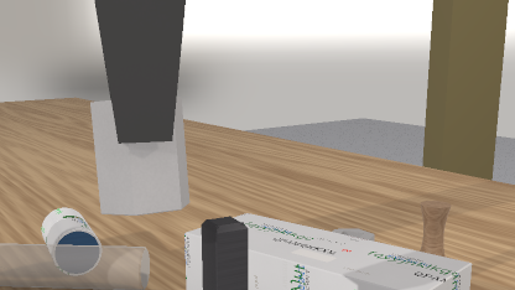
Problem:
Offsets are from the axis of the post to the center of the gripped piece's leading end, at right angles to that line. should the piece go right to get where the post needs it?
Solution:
yes
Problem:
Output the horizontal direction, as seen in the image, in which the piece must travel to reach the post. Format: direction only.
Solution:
right
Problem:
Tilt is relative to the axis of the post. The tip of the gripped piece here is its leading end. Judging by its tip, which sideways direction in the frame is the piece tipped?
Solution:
Right
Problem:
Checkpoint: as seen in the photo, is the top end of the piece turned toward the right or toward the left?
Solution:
left
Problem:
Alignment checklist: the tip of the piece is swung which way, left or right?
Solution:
right
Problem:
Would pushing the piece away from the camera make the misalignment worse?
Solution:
No
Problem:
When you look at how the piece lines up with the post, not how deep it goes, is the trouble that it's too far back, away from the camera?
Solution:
No
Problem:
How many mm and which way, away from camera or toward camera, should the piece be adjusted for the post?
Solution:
13.1 mm away from the camera.
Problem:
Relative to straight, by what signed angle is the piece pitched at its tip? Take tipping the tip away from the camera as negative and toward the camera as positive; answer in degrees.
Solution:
+7°
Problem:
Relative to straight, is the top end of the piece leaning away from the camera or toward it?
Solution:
It leans 7 degrees away from the camera.
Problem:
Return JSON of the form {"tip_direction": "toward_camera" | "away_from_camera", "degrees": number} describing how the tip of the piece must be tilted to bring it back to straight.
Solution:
{"tip_direction": "away_from_camera", "degrees": 7}
